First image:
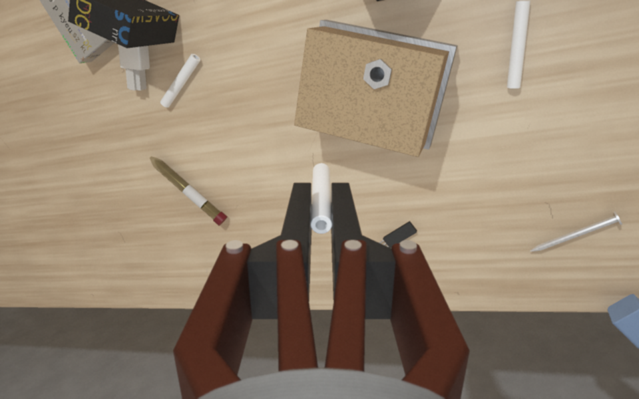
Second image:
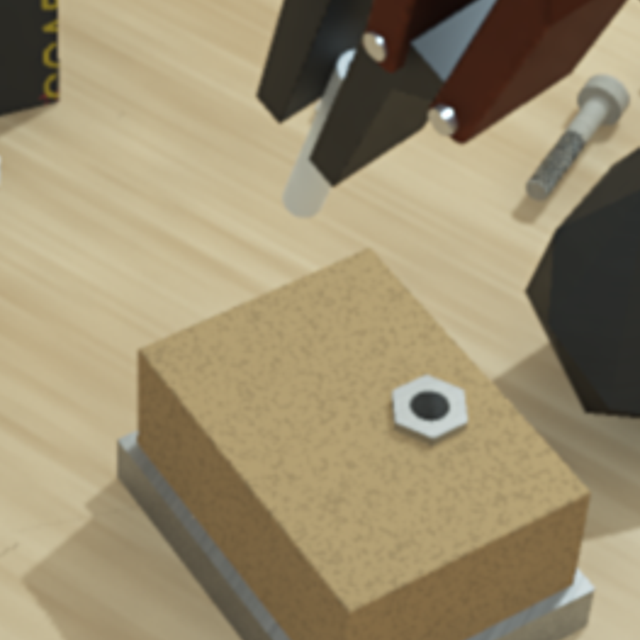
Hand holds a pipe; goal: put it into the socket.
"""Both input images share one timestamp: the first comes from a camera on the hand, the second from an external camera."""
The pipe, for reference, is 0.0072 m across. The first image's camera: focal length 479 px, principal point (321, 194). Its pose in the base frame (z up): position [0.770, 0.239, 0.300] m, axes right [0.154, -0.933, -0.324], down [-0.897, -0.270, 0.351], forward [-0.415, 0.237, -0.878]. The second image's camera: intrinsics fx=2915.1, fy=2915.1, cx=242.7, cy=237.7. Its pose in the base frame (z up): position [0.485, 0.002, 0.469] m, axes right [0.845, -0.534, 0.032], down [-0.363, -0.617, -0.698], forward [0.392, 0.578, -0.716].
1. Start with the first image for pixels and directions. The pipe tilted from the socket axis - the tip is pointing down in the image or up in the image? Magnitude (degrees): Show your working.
Tip at (321, 171)
30 mm back along its center line: (321, 203)
If it were straight, that would be at (295, 195)
The difference has a component of 6.5 px down in the image
At about 2.47 px/mm, that's 6.5 / 2.47 = 2.6 mm
Its rear end leans asin(2.6 / 30) = 5° that way, so its tip points up in the image
Answer: Up, 5 degrees
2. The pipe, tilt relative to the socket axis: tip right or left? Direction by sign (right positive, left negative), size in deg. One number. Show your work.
Tip at (321, 171)
30 mm back along its center line: (321, 203)
If it were straight, that would be at (295, 195)
The difference has a component of 24.5 px right
At about 2.53 px/mm, that's 24.5 / 2.53 = 9.7 mm
Its rear end leans asin(9.7 / 30) = 19° that way, so its tip points left
Answer: -19
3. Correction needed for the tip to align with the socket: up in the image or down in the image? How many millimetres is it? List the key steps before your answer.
Tip at (321, 171), socket at (377, 74)
Gap along the axis ≈ 71.7 mm
Pushed straight in, it lands at (362, 131)
Its miss has a component of 58.1 px down in the image
Scale that way ≈ 1.83 px/mm
Offset = 58.1 / 1.83 = 31.7 mm
Answer: Up, 31.7 mm
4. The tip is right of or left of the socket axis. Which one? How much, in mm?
Left, 6.7 mm
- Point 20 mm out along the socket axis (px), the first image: (368, 79)
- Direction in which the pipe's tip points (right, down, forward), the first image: [0.00, -0.45, 0.89]
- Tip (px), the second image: (302, 199)
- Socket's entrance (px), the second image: (429, 405)
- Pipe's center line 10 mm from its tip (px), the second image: (314, 172)
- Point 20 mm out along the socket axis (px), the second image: (438, 336)
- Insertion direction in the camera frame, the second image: [-0.03, 0.70, 0.72]
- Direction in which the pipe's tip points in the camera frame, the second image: [-0.18, 0.44, 0.88]
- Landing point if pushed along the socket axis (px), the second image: (285, 466)
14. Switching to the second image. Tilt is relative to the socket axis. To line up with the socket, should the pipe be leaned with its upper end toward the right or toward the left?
Its upper end should be leaned toward the left.
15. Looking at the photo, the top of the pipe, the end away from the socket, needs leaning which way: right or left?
left
